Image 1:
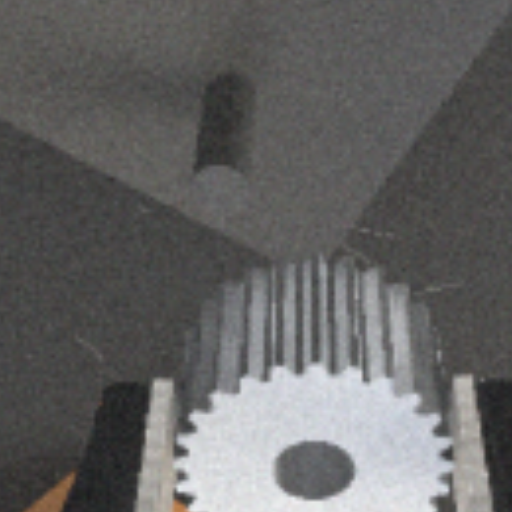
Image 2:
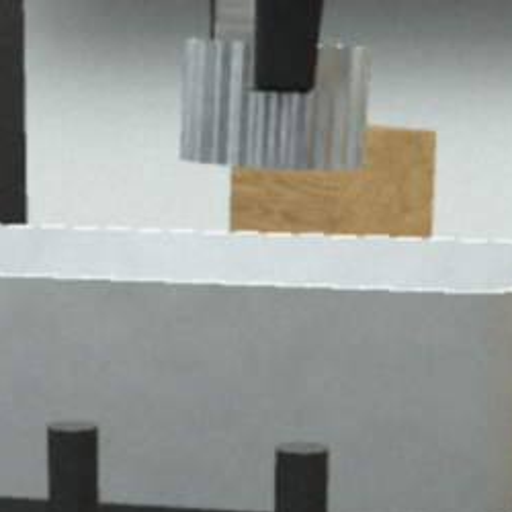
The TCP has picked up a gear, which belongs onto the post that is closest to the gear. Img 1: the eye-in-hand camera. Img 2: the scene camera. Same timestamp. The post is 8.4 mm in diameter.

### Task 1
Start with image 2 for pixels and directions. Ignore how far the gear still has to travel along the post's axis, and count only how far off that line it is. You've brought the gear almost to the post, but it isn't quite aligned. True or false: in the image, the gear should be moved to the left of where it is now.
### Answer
False
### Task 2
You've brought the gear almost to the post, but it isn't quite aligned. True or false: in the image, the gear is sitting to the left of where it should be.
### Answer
True
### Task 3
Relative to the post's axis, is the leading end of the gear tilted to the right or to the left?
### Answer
Left
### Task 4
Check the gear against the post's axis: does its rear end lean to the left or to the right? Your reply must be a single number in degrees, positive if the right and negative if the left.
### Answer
2
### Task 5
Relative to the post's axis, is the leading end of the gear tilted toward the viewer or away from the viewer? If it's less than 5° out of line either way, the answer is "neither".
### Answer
neither
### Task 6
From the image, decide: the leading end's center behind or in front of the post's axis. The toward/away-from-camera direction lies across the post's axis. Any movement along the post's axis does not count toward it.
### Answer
Behind
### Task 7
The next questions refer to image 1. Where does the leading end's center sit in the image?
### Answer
(312,357)
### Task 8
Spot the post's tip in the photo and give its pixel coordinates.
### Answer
(220,191)
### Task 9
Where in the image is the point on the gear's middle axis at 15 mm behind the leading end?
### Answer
(313,450)
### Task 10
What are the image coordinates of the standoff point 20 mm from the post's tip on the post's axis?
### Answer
(211,270)
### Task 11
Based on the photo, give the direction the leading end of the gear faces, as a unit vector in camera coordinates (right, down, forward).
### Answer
[-0.02, -0.69, 0.73]
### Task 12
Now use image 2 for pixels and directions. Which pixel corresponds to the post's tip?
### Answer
(302,447)
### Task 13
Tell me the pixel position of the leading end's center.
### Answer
(271,163)
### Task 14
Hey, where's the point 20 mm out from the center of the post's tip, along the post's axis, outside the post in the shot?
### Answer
(305,319)
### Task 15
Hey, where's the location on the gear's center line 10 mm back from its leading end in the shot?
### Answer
(274,97)
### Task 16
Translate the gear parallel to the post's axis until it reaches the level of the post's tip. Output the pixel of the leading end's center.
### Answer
(266,430)
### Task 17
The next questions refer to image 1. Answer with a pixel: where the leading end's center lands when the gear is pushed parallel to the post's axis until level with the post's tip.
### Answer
(312,171)
